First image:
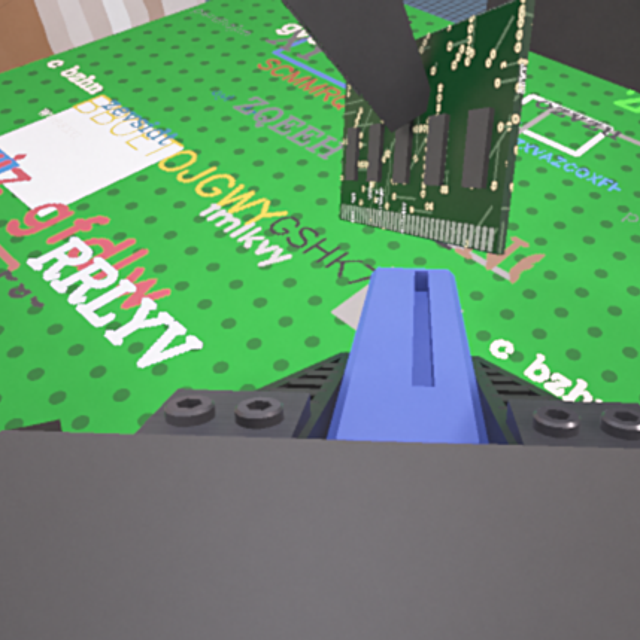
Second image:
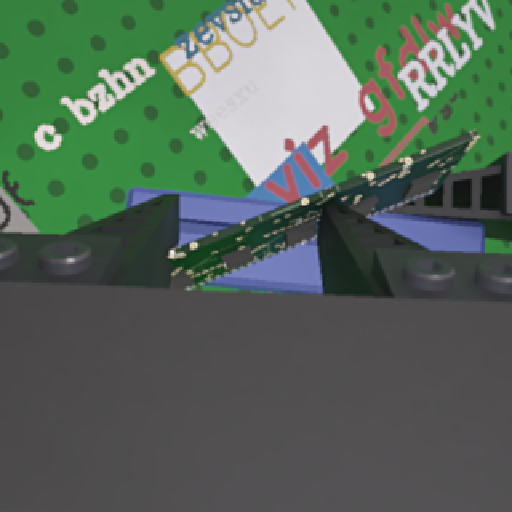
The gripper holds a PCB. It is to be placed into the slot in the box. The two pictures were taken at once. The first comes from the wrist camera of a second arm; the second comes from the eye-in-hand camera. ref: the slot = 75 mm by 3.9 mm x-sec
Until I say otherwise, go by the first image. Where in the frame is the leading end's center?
(401, 233)

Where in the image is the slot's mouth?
(422, 314)

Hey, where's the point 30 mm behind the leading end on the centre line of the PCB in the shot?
(413, 78)

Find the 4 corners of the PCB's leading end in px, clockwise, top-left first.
(340, 220), (346, 220), (499, 254), (490, 253)

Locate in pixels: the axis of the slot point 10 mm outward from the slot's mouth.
(423, 270)

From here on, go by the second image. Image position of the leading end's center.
(294, 244)

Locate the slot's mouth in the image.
(280, 235)

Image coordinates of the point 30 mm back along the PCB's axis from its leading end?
(296, 213)

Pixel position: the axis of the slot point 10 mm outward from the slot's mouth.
(285, 229)

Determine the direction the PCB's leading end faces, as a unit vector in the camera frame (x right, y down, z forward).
[0.03, 0.26, 0.97]

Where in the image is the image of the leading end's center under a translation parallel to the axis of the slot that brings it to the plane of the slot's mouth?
(284, 254)

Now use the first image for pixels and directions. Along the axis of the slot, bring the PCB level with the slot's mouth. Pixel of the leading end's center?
(399, 315)

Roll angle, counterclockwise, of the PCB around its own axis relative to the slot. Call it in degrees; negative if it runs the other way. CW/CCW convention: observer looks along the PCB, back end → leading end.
26.5

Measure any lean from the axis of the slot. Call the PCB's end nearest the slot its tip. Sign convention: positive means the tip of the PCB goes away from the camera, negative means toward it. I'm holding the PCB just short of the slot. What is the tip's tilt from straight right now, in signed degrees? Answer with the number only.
-7.7

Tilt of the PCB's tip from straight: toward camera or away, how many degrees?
Toward, 7.7°

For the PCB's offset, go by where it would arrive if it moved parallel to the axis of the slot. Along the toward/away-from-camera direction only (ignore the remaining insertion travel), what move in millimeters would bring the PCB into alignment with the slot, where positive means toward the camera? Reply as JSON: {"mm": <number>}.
{"mm": -2}

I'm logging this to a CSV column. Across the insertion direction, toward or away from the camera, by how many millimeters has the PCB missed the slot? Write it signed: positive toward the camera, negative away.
2

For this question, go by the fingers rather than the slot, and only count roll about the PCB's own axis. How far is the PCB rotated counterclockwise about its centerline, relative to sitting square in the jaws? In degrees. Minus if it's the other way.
23.9
